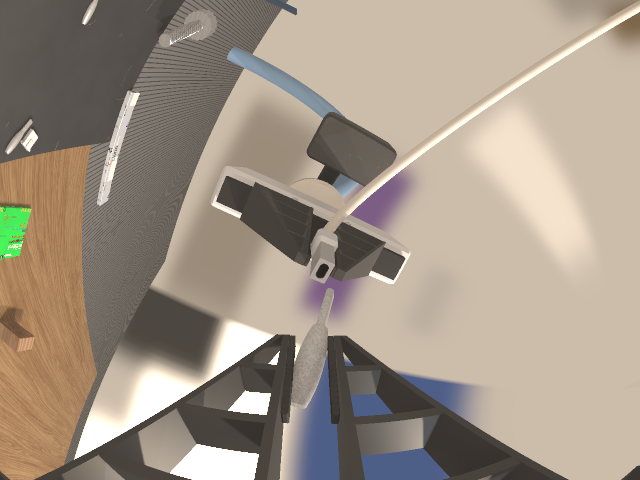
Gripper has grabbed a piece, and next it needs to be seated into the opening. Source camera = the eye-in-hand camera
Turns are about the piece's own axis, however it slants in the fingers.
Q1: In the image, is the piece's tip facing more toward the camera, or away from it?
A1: away
